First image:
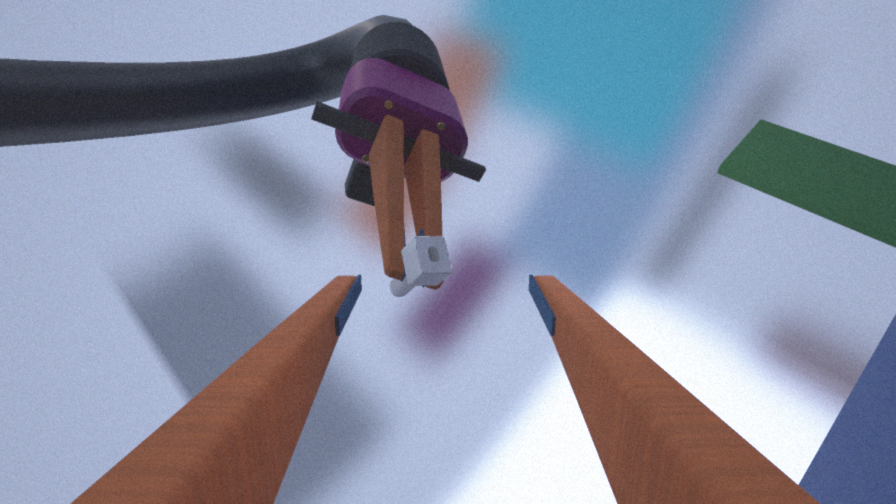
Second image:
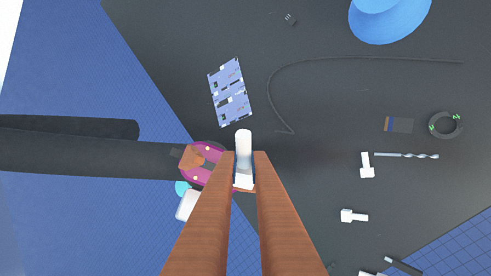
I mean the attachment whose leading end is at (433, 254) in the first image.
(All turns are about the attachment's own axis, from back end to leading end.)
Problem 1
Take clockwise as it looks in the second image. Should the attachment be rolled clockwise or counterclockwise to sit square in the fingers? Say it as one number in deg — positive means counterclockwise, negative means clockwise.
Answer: +17.8
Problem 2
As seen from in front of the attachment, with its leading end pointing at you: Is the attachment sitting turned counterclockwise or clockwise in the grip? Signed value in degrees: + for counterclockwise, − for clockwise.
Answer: +17.8
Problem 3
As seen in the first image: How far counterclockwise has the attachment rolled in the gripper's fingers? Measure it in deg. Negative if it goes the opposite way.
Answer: +17.8
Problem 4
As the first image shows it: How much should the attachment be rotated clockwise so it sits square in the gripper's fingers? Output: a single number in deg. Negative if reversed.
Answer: +17.8
